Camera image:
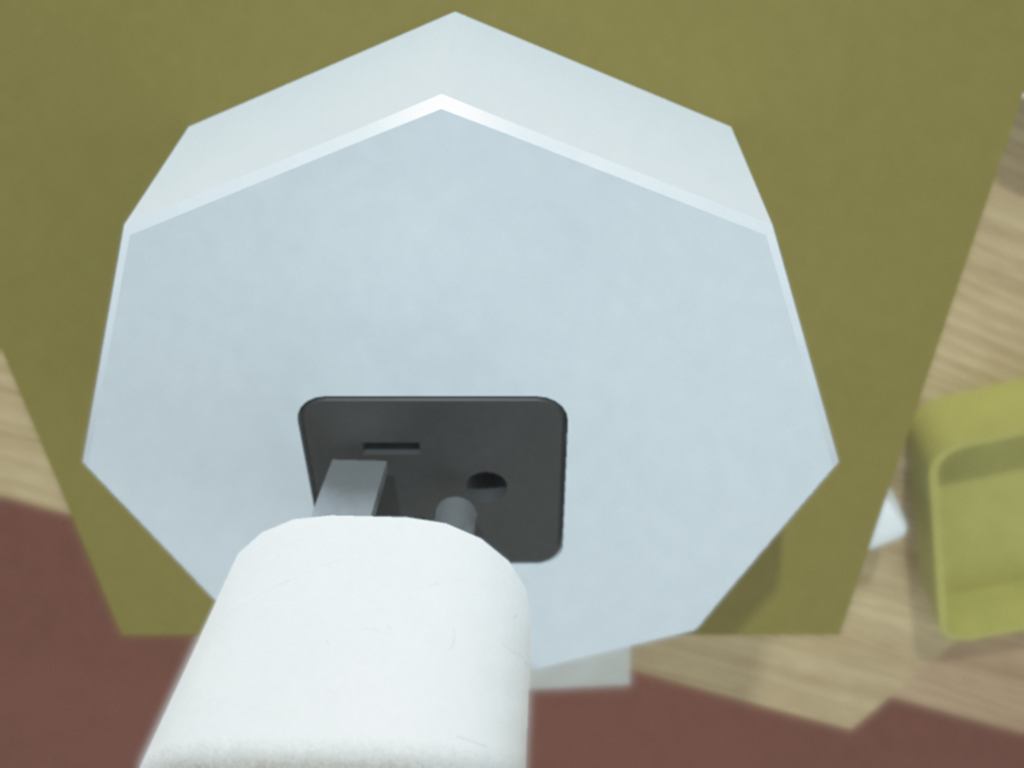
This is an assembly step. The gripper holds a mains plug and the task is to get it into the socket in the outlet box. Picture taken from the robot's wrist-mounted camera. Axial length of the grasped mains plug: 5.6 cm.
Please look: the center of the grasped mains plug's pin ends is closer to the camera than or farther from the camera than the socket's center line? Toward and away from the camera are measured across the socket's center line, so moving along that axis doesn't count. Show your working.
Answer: Tip at (407, 509), socket at (437, 487)
Gap along the axis ≈ 2.9 mm
Pushed straight in, it lands at (409, 491)
Its miss has a component of 7.4 px farther from the camera
Scale that way ≈ 5.86 px/mm
Offset = 7.4 / 5.86 = 1.3 mm
Final answer: farther

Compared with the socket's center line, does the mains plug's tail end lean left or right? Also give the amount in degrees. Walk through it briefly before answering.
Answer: Tip at (407, 509)
30 mm back along its center line: (361, 705)
If it were straight, that would be at (378, 739)
The difference has a component of 20.2 px left
At about 10.82 px/mm, that's 20.2 / 10.82 = 1.9 mm
Its tail end leans asin(1.9 / 30) = 4° that way, so its tip points right
Final answer: 4° left

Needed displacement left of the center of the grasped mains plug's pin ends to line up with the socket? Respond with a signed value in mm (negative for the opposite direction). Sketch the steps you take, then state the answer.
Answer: Tip at (407, 509), socket at (437, 487)
Gap along the axis ≈ 2.9 mm
Pushed straight in, it lands at (409, 491)
Its miss has a component of 27.4 px left
Scale that way ≈ 8.28 px/mm
Offset = 27.4 / 8.28 = 3.3 mm
Final answer: -3.3

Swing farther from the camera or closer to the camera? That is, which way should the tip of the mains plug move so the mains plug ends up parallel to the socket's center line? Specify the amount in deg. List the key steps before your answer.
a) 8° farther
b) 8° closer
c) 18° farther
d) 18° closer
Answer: If it were straight, the mains plug would be seen about 46° from end-on
It's seen about 38° from end-on
Its tail end leans 46 - 38 = 8° closer to the camera, so its tip points farther from the camera
Final answer: b

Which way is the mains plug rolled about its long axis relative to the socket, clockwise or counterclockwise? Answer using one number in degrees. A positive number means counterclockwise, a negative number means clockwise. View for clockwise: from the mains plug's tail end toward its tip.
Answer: 0

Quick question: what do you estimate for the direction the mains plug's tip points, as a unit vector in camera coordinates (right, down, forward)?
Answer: [0.04, -0.49, 0.87]
